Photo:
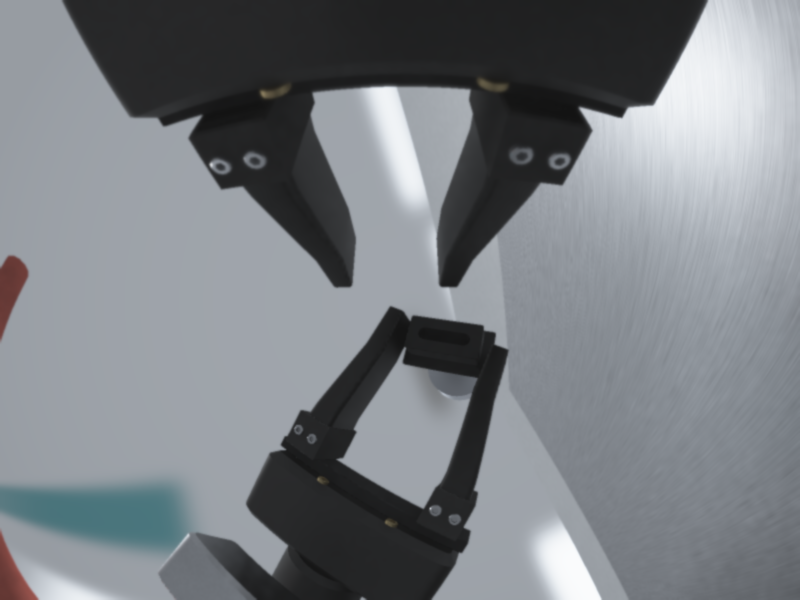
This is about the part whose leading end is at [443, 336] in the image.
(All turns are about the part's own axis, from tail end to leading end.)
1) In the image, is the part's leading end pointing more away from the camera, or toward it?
Toward
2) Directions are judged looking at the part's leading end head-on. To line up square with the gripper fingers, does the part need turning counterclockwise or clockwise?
Clockwise
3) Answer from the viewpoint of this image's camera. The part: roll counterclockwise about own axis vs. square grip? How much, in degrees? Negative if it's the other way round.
12
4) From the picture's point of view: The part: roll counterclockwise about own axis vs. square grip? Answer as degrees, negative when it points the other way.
12
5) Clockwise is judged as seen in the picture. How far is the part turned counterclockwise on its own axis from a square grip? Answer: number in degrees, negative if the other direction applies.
12
